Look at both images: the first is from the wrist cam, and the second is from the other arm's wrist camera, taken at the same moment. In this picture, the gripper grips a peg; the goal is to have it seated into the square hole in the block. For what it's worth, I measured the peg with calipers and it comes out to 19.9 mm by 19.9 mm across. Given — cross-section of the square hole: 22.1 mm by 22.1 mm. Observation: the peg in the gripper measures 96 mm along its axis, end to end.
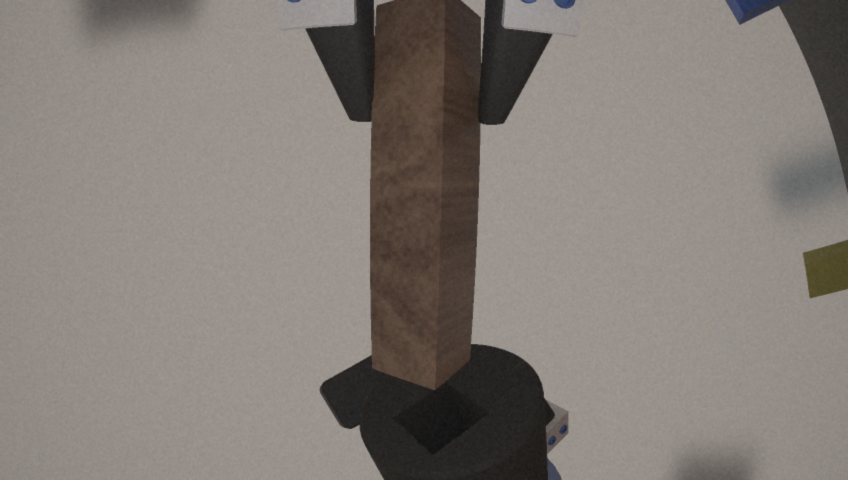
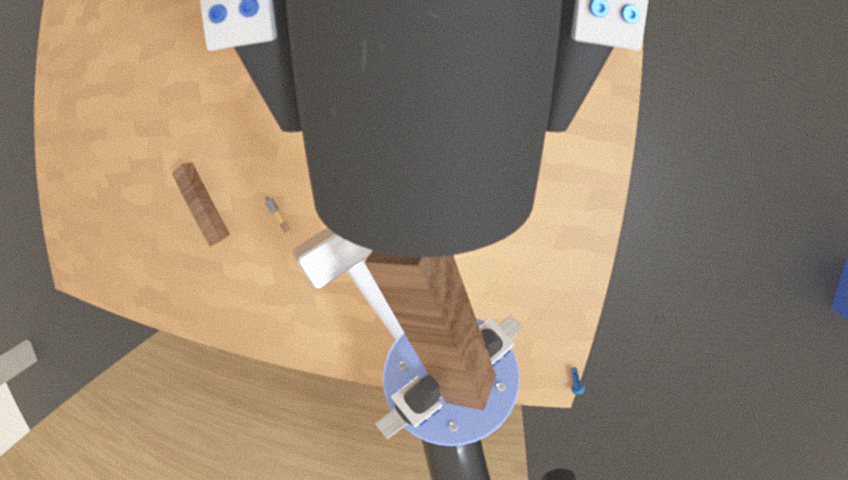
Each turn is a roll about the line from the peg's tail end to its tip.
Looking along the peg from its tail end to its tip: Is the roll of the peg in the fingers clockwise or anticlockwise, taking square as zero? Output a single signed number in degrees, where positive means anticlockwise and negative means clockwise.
-31.7
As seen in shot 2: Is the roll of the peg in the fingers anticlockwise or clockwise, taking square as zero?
Anticlockwise
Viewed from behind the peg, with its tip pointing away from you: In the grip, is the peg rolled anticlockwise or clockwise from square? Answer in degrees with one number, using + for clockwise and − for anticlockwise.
31.7
